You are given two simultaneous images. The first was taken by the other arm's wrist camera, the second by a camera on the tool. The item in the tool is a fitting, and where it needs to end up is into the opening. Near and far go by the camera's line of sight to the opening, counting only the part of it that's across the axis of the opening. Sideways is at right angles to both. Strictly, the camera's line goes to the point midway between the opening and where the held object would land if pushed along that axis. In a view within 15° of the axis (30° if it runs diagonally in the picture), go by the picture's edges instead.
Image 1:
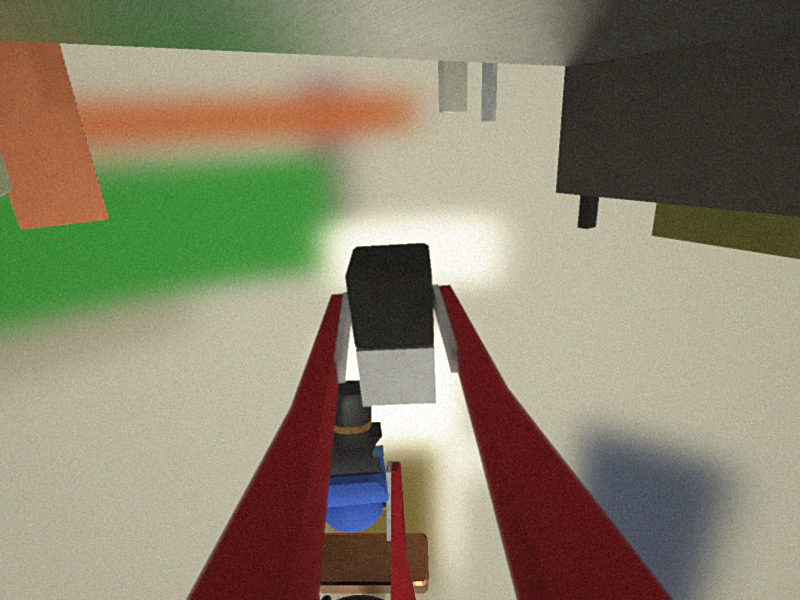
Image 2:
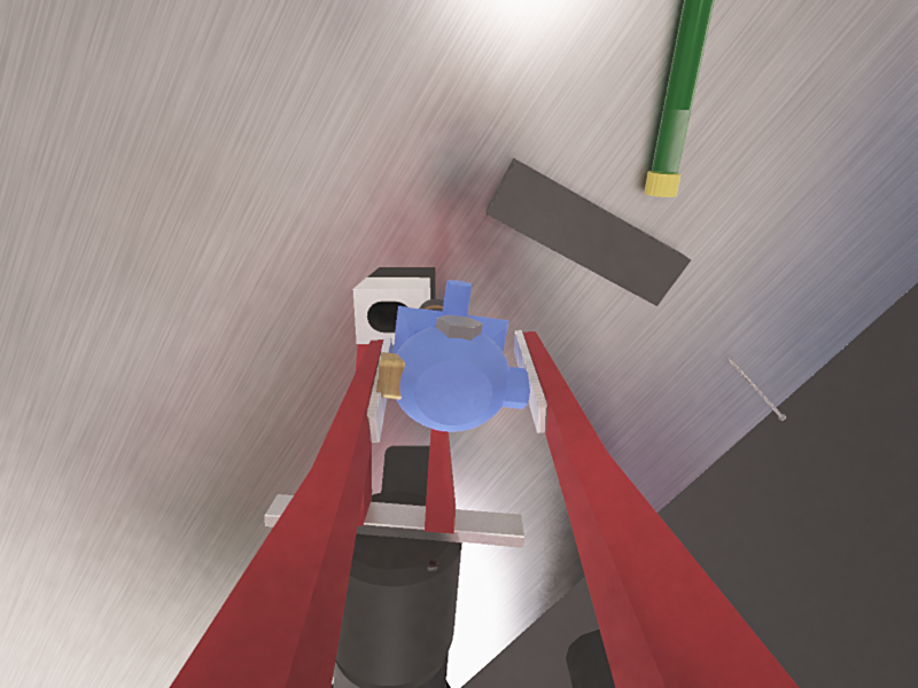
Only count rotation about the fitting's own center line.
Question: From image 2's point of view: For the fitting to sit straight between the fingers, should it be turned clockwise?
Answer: no

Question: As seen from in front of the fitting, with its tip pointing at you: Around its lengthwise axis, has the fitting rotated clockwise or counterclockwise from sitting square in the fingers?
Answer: counterclockwise

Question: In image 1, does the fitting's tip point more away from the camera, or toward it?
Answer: toward

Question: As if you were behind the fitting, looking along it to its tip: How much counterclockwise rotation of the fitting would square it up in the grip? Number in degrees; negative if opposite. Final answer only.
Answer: +11
